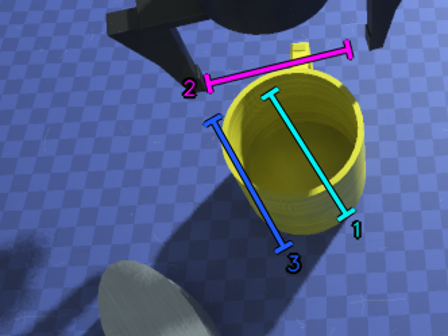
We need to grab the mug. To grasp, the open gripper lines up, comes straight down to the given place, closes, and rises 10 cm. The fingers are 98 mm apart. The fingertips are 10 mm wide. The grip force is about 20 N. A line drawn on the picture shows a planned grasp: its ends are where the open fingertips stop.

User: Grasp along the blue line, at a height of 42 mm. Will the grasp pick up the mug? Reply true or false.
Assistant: false
